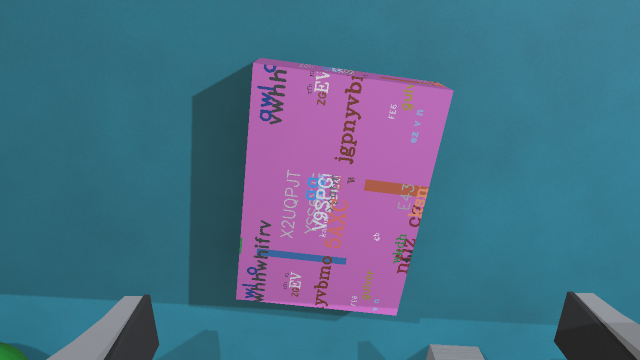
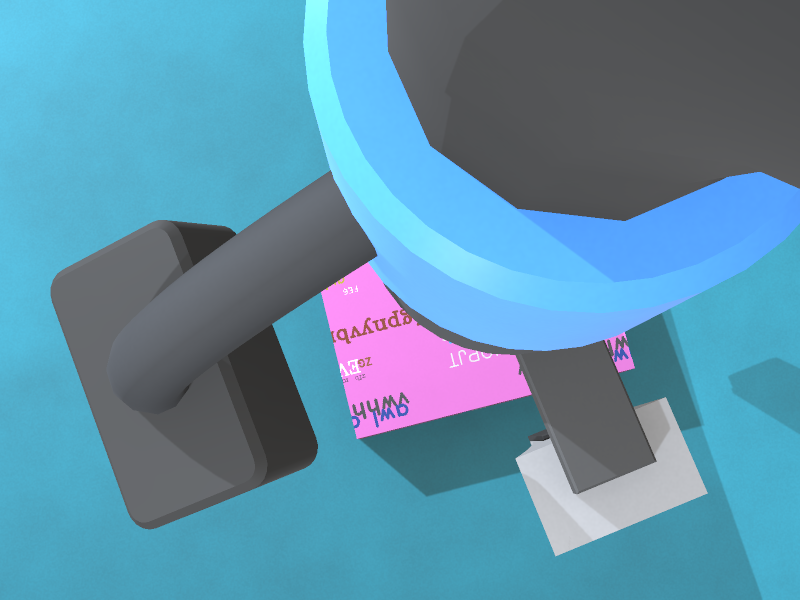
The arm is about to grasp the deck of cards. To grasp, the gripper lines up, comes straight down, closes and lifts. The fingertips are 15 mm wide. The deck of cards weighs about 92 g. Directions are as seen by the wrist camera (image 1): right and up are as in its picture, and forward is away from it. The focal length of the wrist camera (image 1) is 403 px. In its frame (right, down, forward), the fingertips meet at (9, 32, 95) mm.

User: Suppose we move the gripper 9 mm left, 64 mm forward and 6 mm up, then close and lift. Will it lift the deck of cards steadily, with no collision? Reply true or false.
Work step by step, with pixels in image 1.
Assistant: Open fingertips: (200, 246) and (441, 245)
Their height above the table: 15 mm
Way in: clear.
The fingers overlap it by 4 mm from their tips.
Width at the pads: 68 mm
Once gripped, the pads press on it about 10° from head-on.
Weight: about 92 g
Center of mass: (332, 195), 19 mm horizontally from the middle of where it's gripped
The pads can hold that.
Answer: true

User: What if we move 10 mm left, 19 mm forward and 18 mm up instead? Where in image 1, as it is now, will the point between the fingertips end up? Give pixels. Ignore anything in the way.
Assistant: (317, 231)

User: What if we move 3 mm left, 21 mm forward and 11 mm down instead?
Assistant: (341, 332)

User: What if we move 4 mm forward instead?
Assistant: (357, 313)
